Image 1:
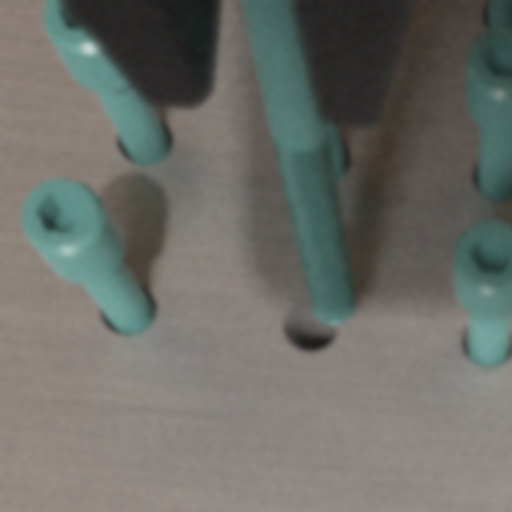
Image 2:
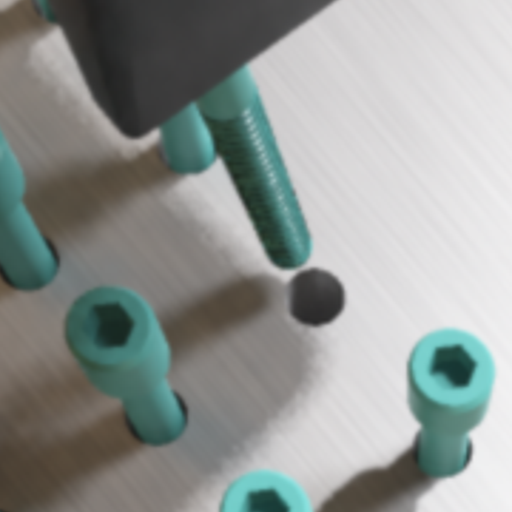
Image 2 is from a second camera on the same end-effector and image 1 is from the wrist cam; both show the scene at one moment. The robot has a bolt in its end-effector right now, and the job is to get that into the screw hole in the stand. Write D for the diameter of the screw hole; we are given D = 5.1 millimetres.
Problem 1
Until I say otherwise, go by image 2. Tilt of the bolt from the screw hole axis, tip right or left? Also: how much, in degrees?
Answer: 8° right
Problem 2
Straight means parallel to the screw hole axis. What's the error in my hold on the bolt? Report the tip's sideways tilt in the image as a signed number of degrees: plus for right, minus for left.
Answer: 8°
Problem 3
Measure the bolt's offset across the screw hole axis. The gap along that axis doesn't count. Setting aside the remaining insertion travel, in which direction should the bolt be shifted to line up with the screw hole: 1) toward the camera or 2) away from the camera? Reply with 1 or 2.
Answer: 1
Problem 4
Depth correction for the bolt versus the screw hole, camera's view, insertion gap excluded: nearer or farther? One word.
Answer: nearer
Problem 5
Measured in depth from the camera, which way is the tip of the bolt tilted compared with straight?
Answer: Away from the camera
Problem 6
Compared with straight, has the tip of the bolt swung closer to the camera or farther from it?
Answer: farther
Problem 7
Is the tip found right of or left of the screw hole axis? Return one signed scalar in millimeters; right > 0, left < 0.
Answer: -1
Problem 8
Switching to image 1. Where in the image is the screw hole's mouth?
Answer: [310, 325]
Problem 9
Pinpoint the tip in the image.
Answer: [334, 306]
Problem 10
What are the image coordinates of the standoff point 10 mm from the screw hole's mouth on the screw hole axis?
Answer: [286, 254]
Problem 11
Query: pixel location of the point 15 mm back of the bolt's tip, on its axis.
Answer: [303, 150]
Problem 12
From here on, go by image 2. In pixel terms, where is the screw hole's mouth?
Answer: [315, 297]
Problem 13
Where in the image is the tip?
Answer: [289, 247]
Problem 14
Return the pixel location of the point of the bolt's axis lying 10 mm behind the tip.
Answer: [253, 162]
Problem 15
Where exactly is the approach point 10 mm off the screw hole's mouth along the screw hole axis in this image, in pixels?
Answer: [302, 210]
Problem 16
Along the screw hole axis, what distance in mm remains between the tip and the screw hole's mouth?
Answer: 3 mm
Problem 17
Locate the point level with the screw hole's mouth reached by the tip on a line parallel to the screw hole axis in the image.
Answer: [293, 273]
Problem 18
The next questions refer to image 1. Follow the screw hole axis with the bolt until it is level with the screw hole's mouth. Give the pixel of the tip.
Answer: [340, 327]
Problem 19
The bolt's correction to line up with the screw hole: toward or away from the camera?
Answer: Away
